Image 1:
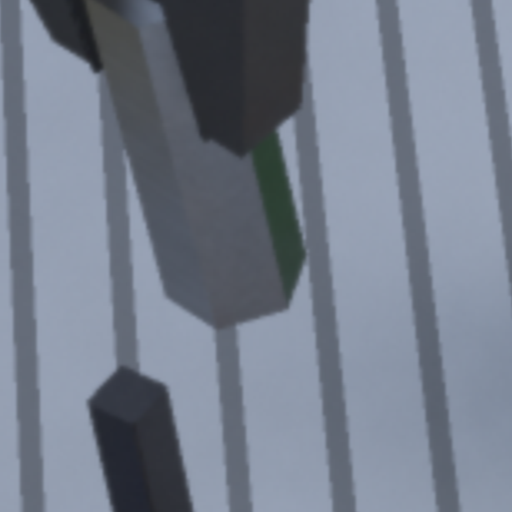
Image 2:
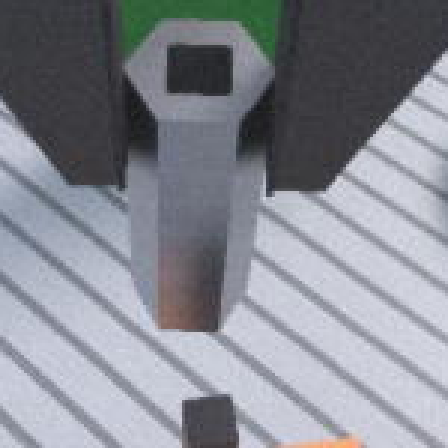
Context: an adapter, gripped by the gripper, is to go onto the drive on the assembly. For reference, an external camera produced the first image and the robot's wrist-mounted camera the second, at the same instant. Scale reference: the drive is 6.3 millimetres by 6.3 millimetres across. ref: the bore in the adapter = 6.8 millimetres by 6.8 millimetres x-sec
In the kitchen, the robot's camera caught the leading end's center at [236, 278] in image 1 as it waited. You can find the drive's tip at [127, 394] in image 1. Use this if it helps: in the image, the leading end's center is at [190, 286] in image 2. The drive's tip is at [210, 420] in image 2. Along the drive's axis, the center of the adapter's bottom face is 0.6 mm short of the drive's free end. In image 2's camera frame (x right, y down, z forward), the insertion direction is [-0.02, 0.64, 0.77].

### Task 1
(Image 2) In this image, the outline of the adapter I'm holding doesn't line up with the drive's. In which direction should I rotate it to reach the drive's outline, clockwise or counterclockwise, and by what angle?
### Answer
Counterclockwise, 9.7°.
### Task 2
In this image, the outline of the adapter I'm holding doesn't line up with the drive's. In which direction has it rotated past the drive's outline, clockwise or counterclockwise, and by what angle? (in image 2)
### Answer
Clockwise, 9.7°.
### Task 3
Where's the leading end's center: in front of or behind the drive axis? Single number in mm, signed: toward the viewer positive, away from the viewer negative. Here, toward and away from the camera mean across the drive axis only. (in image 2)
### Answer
-19.1
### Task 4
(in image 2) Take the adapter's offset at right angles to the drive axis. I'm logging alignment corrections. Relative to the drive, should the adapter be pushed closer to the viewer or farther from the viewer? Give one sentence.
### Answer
It should be pushed closer to the viewer.
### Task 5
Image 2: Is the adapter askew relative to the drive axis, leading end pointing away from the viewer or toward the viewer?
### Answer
Away
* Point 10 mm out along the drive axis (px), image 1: [112, 327]
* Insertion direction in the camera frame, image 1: [0.01, 0.62, 0.78]
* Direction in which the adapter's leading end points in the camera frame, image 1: [0.05, 0.59, 0.81]
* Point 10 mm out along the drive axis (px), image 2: [213, 382]
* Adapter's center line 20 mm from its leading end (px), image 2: [193, 205]
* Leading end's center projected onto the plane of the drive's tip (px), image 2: [190, 288]
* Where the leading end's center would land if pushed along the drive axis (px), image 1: [237, 281]
